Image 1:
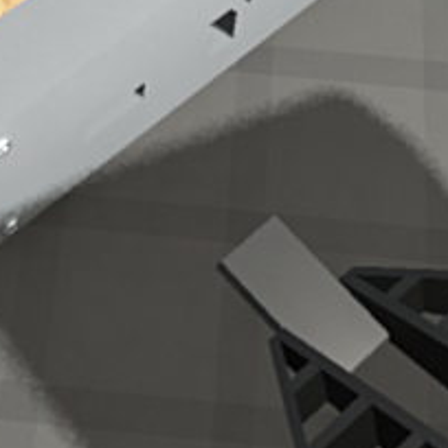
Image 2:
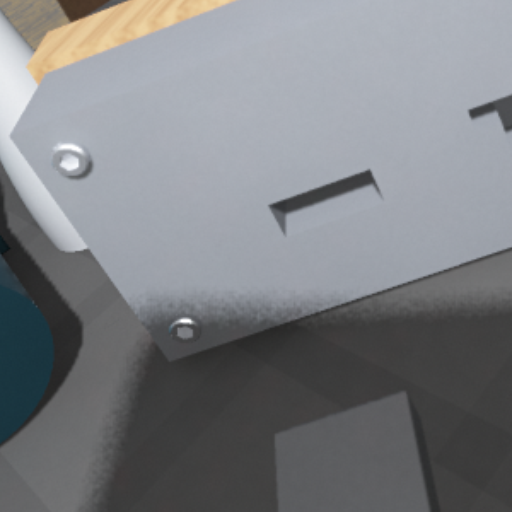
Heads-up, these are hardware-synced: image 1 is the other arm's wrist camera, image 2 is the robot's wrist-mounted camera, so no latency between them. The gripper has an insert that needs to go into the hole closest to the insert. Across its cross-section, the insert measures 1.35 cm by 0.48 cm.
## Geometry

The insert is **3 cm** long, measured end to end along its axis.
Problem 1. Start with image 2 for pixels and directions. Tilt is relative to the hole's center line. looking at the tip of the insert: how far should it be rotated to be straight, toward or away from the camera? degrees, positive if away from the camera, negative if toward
+7°

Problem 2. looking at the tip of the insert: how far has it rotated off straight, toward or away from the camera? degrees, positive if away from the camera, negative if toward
-7°

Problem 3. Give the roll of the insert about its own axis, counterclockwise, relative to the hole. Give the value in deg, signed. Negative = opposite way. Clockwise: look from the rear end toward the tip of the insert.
-1

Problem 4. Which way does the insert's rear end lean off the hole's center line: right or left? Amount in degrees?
3 degrees right

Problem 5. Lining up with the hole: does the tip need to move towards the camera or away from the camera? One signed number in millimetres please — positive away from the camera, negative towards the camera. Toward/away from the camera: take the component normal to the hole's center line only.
-0.9

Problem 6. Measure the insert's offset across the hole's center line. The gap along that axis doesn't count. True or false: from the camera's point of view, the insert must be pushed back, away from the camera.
False
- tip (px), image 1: (243, 239)
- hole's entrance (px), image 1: (115, 112)
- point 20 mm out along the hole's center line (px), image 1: (187, 184)
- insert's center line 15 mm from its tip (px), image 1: (301, 301)
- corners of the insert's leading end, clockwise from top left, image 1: (220, 258), (270, 215), (265, 222), (217, 264)
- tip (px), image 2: (347, 420)
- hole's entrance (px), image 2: (326, 203)
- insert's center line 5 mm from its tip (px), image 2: (353, 468)
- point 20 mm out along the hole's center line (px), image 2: (333, 309)
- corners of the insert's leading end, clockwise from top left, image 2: (281, 430), (401, 391), (412, 411), (296, 448)
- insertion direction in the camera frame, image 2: [-0.07, -0.49, 0.87]
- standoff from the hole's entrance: 34.4 mm
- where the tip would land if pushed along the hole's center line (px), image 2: (333, 209)
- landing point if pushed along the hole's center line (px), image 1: (117, 113)
